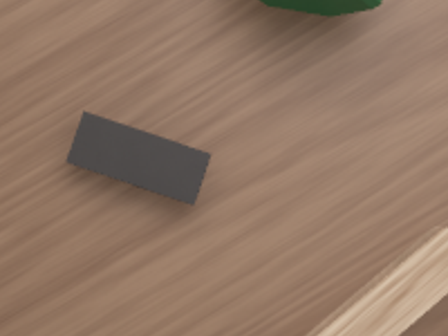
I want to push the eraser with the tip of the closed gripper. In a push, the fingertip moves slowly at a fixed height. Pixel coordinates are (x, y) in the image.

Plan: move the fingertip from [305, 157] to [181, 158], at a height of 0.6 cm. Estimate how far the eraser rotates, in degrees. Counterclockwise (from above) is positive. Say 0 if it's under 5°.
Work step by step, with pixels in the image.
In the image, it goes mostly left.
The center of mass is at [139, 158].
The push's line passes through the center of mass.
Pushing left, through the center of mass, slides it with almost no turn.
Answer: 0
